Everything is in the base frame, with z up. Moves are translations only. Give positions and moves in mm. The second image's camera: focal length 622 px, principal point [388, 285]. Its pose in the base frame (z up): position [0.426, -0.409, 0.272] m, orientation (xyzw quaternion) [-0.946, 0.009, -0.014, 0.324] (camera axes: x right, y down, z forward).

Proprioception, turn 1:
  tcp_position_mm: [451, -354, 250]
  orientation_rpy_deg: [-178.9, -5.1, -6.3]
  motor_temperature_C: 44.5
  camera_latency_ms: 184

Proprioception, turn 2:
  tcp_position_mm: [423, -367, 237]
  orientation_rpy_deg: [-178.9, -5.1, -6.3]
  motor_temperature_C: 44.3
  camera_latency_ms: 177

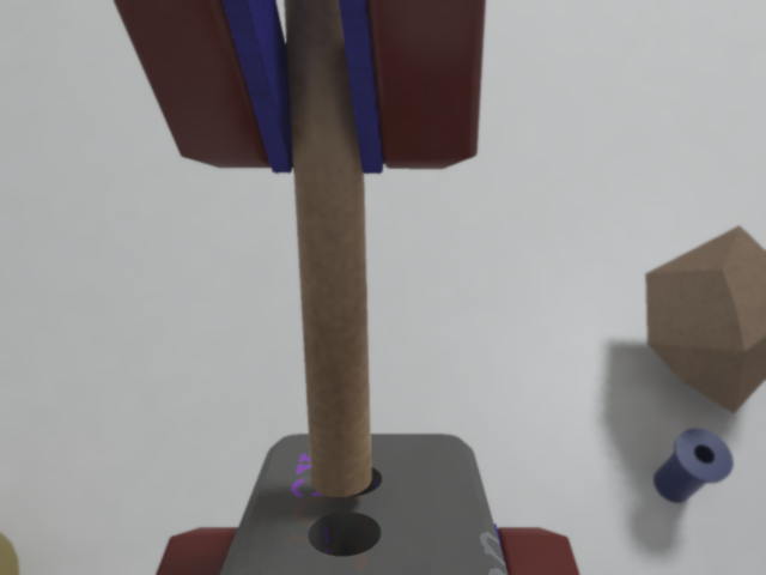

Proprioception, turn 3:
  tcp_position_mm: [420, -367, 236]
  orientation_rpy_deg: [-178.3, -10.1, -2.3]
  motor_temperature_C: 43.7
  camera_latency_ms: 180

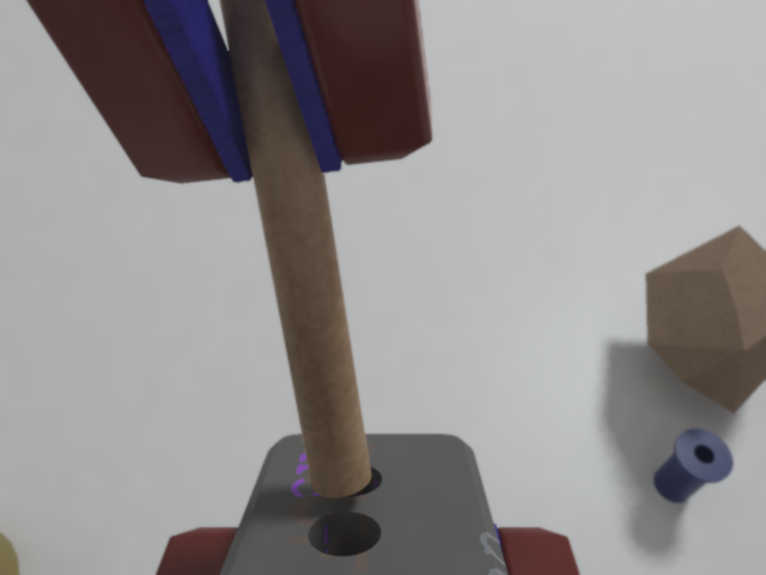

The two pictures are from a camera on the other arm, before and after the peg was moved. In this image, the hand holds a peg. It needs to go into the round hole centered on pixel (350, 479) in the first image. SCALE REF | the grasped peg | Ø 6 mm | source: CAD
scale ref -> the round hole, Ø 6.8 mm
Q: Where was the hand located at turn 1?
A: [451, -354, 250]
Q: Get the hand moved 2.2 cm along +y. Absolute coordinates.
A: [420, -345, 236]
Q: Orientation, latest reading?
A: [-178.3, -10.1, -2.3]
